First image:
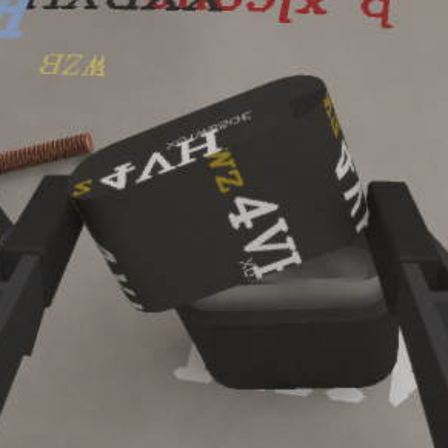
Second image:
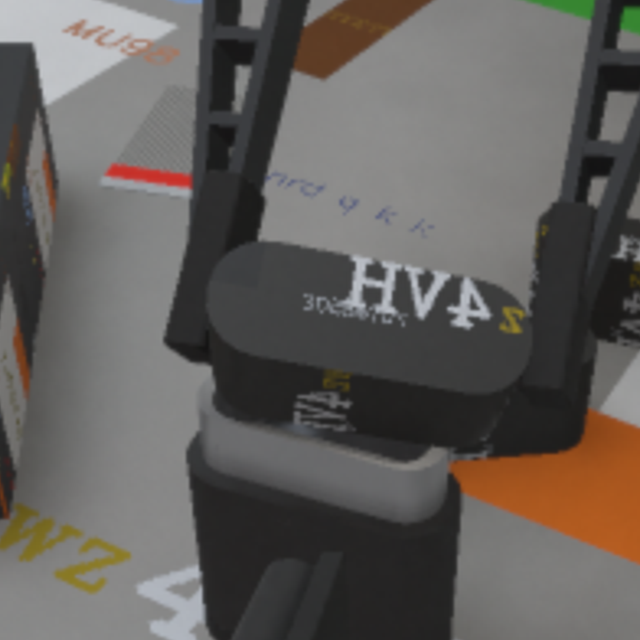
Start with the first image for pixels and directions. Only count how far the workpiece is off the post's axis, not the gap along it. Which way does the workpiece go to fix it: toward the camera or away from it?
Away from the camera, 2.0 mm.
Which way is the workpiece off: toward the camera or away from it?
Toward the camera, 2.0 mm.
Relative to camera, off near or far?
Near
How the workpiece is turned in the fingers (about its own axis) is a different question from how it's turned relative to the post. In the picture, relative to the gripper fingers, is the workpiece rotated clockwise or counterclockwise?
It's rotated counterclockwise.
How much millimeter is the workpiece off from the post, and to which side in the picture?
5.1 mm to the left
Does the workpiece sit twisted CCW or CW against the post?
It sits twisted 15° CCW.
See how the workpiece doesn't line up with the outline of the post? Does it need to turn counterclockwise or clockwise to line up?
clockwise
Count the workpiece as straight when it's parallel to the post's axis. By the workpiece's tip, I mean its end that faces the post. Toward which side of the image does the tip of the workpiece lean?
Right
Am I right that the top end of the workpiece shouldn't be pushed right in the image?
No
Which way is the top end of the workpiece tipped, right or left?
It's tipped left.
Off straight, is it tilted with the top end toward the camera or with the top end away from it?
Top away
